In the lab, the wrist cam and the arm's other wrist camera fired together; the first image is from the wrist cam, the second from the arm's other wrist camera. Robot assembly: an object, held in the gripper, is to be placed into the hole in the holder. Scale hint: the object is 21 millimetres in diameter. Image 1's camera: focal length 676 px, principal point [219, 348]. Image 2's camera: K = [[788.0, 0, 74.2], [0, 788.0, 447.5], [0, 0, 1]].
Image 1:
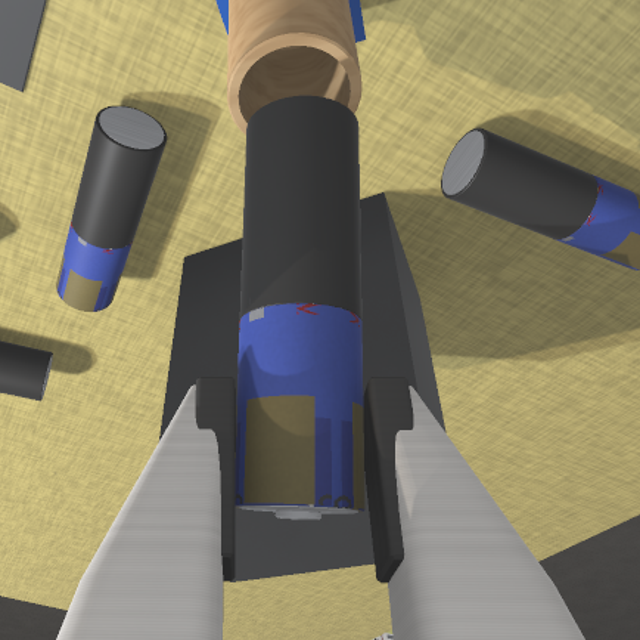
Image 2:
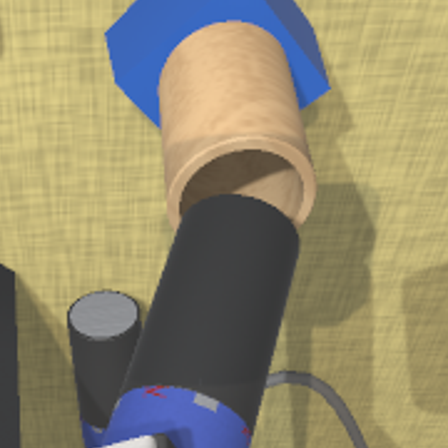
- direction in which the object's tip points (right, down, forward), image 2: [0.31, -0.85, 0.43]
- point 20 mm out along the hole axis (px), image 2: [253, 284]
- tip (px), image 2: [238, 239]

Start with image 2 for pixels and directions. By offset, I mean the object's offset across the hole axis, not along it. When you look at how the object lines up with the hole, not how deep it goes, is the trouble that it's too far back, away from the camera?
Yes
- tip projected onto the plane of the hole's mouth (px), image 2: [234, 211]
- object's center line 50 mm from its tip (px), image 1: [299, 388]

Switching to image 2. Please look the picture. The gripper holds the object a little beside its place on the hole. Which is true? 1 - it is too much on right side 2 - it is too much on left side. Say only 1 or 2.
2

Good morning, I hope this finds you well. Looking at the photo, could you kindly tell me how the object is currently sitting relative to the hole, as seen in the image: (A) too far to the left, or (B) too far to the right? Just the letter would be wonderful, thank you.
A
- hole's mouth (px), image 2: [240, 203]
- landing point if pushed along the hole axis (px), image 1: [300, 104]
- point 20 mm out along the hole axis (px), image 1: [299, 167]
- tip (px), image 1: [302, 129]

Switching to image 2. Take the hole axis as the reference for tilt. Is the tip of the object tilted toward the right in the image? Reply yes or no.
yes

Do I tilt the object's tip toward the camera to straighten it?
No.

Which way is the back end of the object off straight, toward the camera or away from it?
Away from the camera, by 2°.
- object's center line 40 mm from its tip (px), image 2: [179, 434]
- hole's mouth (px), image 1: [294, 97]

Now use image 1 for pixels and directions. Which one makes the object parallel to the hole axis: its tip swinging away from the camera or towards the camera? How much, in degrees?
away, 18°

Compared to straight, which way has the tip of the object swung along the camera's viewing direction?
Toward the camera

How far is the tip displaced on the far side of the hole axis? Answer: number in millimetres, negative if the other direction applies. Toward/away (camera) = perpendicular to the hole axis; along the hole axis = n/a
2

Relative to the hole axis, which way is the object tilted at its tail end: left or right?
left

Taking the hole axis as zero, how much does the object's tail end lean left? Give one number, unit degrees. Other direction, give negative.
4
